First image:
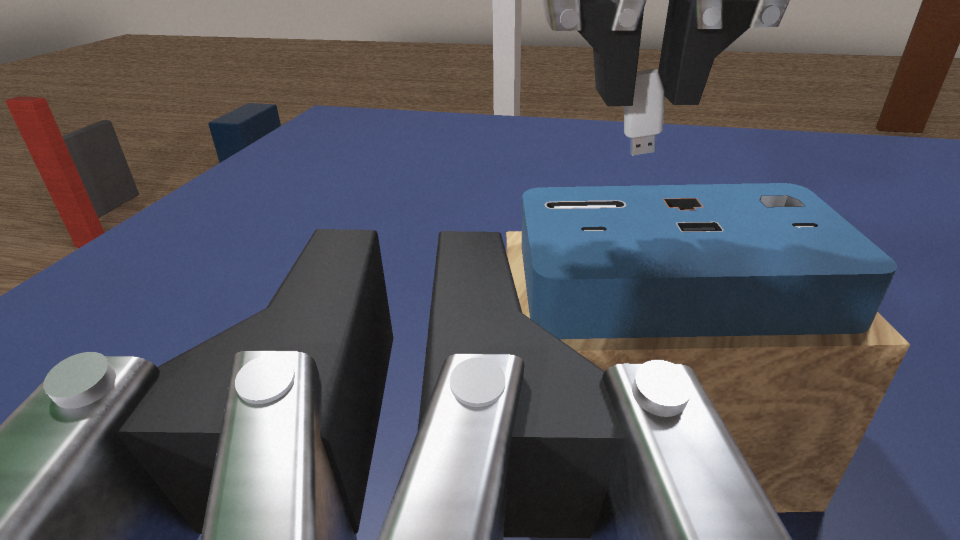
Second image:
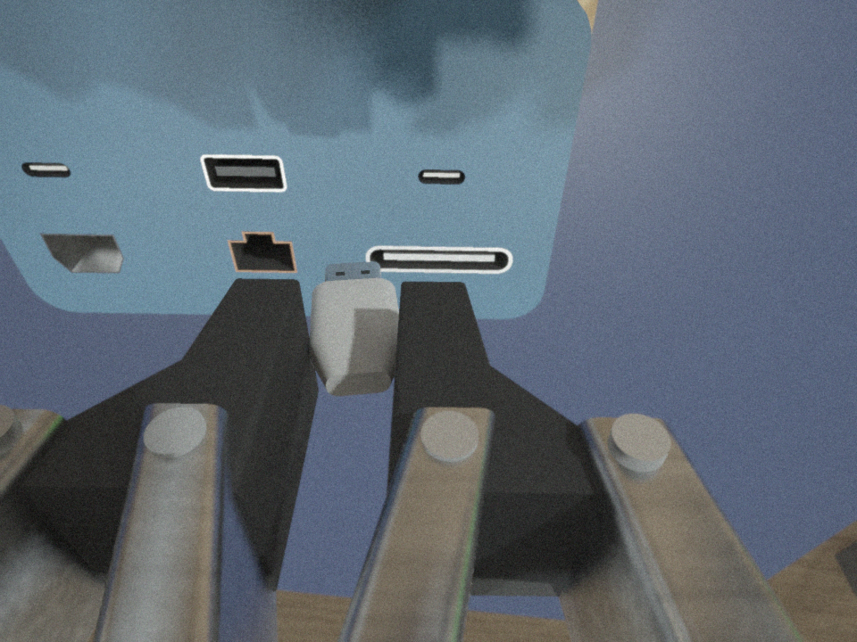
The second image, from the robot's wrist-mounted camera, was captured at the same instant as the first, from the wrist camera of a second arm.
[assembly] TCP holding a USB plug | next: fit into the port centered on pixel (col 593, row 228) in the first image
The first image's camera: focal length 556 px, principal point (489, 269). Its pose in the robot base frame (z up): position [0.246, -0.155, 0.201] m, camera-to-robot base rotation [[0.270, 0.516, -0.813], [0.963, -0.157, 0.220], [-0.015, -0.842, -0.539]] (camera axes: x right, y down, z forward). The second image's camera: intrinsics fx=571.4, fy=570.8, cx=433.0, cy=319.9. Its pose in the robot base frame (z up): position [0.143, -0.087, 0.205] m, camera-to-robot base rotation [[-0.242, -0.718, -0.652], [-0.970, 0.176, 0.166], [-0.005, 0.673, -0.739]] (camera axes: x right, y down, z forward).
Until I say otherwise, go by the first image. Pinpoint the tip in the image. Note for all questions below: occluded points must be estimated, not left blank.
(642, 152)
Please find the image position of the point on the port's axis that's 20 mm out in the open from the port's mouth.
(599, 174)
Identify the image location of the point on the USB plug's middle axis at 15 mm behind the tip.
(643, 108)
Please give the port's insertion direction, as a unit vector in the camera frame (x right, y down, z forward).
[0.01, 0.84, 0.54]
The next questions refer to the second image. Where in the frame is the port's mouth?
(441, 177)
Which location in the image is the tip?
(352, 268)
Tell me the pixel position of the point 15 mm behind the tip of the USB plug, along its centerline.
(355, 327)
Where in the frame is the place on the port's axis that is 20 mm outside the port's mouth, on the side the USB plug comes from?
(442, 238)
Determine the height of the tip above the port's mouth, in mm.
26.8
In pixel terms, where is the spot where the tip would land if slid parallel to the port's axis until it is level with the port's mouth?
(368, 181)
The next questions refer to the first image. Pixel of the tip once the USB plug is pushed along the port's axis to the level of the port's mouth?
(632, 226)
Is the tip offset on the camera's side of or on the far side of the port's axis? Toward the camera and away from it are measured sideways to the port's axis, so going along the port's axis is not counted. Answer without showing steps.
Far side
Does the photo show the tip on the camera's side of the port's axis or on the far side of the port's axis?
Far side
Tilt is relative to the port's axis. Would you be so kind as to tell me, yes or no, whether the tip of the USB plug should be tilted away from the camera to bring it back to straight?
No
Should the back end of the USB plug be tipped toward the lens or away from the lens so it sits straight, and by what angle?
Away from the lens, 8°
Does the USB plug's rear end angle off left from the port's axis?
Yes
